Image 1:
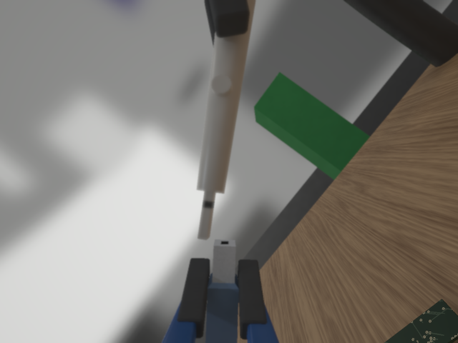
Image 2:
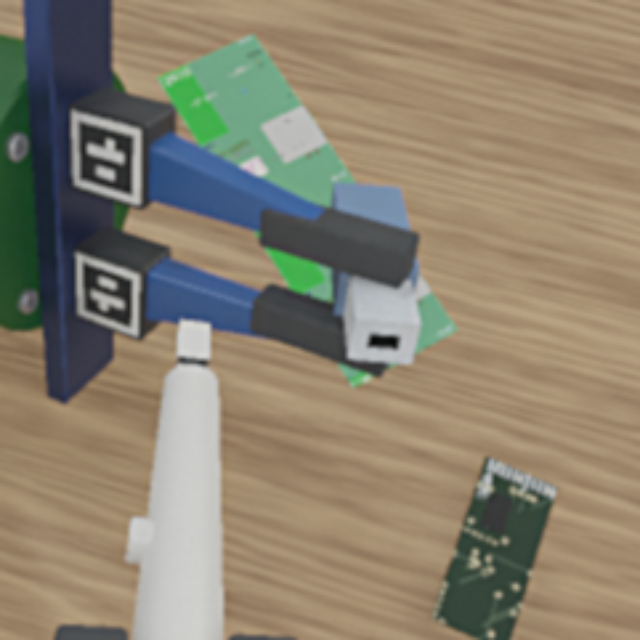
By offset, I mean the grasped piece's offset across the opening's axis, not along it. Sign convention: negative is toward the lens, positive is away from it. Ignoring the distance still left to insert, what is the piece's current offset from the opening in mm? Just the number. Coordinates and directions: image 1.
-30
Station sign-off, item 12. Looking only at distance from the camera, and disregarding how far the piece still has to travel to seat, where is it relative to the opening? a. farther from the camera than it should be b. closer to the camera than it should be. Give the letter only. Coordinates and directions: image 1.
b
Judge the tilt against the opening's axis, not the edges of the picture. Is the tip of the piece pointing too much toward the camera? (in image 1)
Yes
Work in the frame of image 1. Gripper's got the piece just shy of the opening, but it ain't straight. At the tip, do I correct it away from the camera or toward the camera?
Away
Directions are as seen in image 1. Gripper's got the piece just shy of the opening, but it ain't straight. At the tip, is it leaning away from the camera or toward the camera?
Toward
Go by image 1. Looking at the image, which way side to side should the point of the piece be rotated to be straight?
Right
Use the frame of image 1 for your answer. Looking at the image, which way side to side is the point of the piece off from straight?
Left
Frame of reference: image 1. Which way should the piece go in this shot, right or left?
It should go right.
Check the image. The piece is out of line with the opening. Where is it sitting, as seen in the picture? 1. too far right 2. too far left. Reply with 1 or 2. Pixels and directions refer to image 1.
2
